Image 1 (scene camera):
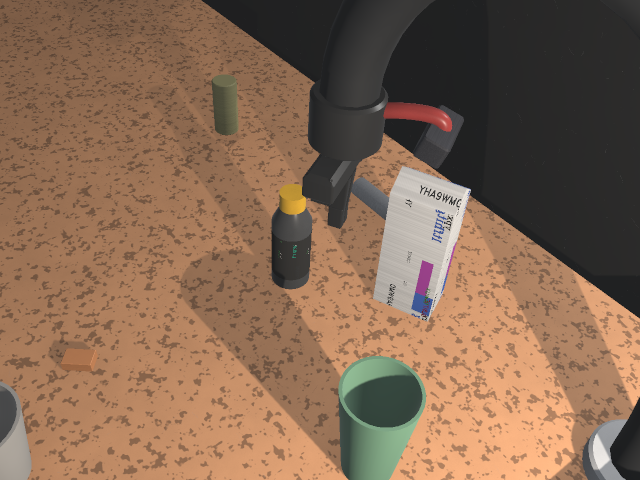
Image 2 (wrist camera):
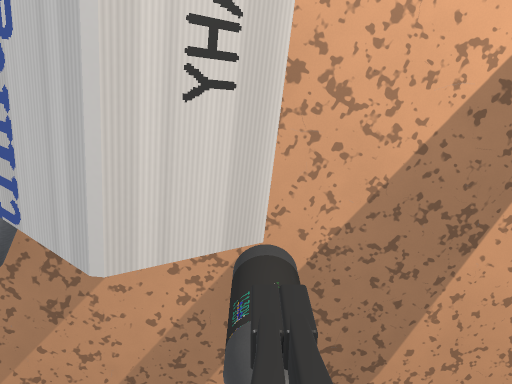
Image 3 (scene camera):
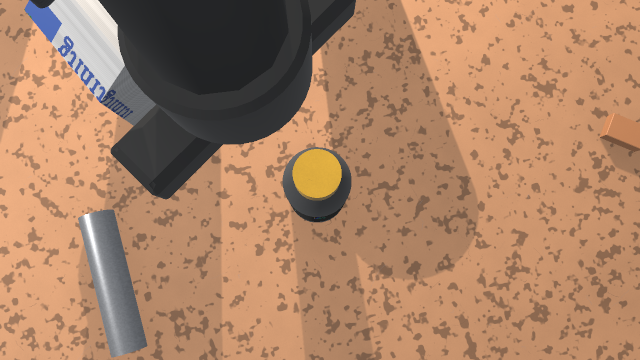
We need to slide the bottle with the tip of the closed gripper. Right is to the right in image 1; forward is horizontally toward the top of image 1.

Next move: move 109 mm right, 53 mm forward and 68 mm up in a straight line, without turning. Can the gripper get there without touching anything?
No
